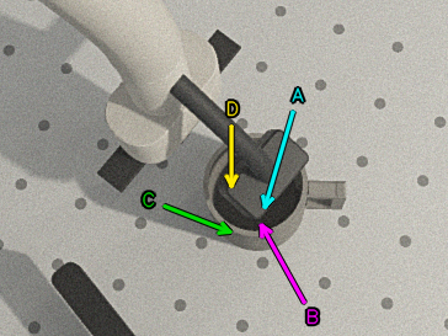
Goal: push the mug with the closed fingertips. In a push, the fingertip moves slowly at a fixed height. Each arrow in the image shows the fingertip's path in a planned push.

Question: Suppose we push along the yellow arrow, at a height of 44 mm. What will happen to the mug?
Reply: It slides, and turns counterclockwise by about 40° (seen from above).

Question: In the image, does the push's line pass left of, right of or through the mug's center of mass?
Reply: Left of it

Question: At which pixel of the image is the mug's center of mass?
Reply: [265, 196]

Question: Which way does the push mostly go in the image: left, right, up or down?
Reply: down

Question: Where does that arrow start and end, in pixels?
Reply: From [231, 126] to [231, 185]
